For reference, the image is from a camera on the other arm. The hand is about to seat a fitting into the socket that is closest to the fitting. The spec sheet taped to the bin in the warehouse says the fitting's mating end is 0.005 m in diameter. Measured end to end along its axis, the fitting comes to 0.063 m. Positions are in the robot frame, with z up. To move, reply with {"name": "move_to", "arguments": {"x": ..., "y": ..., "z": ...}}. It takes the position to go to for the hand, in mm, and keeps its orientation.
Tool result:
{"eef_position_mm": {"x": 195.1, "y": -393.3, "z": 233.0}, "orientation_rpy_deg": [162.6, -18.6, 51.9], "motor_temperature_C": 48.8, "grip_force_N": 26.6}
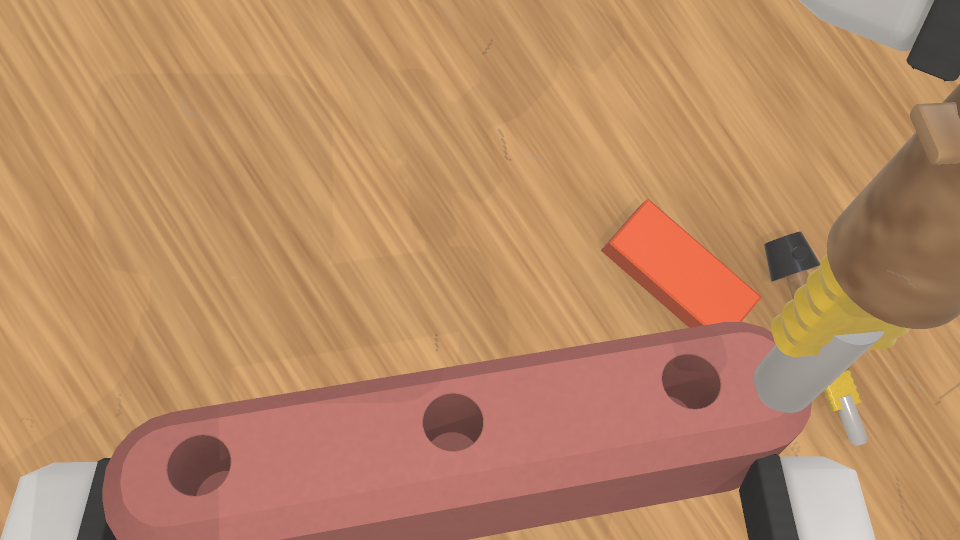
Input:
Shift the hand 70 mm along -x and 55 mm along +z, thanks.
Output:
{"name": "move_to", "arguments": {"x": 125.1, "y": -393.3, "z": 288.0}}

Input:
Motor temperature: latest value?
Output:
48.8 C
